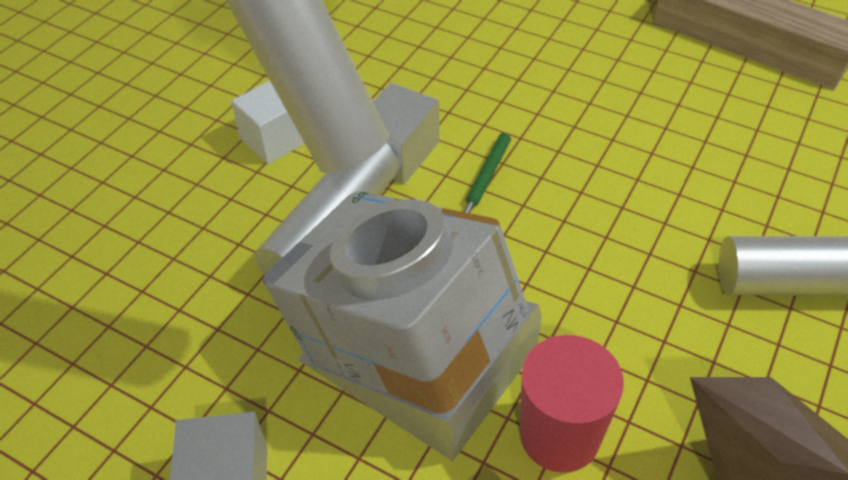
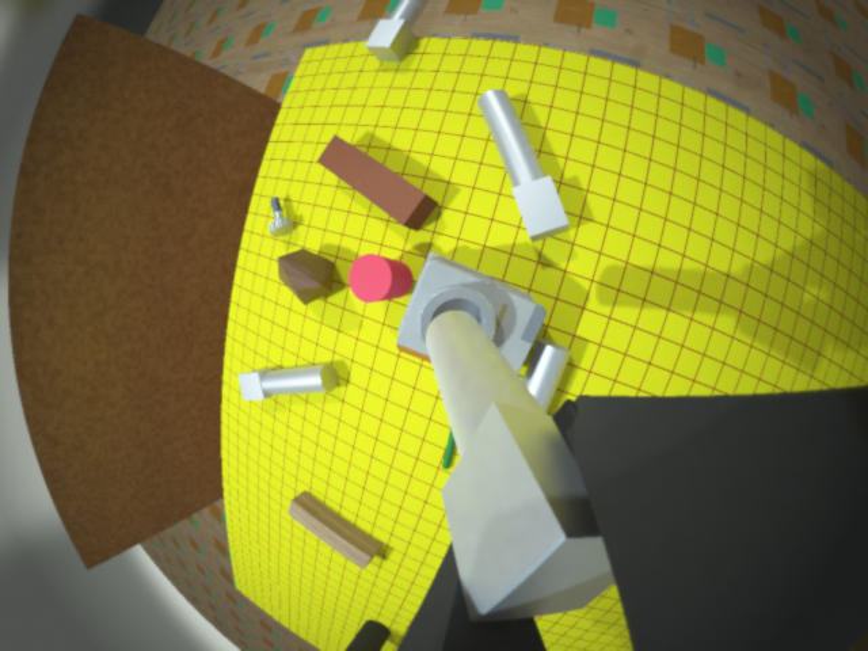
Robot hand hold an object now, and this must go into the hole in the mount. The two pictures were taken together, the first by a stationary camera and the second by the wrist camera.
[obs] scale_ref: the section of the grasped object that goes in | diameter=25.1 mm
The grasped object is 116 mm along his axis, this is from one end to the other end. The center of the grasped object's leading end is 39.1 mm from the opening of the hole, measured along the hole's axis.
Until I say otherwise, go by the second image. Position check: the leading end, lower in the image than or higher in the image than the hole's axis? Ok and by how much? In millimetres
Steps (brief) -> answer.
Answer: Leading end at (453, 337), hole at (457, 325)
Gap along the axis ≈ 39.1 mm
Pushed straight in, it lands at (450, 317)
Its miss has a component of 7.9 px up in the image
Scale that way ≈ 1.75 px/mm
Offset = 7.9 / 1.75 = 4.5 mm
Answer: 4.5 mm higher

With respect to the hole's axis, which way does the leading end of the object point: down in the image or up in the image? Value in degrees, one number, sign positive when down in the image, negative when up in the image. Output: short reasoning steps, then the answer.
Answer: Leading end at (453, 337)
50 mm back along its center line: (483, 395)
If it were straight, that would be at (462, 383)
The difference has a component of 13.7 px down in the image
At about 2.93 px/mm, that's 13.7 / 2.93 = 4.7 mm
Its rear end leans asin(4.7 / 50) = 5° that way, so its leading end points up in the image
Answer: -5

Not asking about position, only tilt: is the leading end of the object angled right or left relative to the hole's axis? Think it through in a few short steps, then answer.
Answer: Leading end at (453, 337)
50 mm back along its center line: (483, 395)
If it were straight, that would be at (462, 383)
The difference has a component of 22.3 px right
At about 3.23 px/mm, that's 22.3 / 3.23 = 6.9 mm
Its rear end leans asin(6.9 / 50) = 8° that way, so its leading end points left
Answer: left
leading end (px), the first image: (353, 151)
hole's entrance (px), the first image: (386, 236)
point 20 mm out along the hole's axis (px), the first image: (366, 191)
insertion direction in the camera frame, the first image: [0.30, 0.76, 0.57]
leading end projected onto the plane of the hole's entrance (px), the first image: (394, 243)

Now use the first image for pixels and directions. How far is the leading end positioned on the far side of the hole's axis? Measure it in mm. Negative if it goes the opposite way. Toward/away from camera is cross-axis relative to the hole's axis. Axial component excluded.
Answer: -6.2

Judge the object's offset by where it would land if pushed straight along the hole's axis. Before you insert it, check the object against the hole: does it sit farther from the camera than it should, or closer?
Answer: Closer
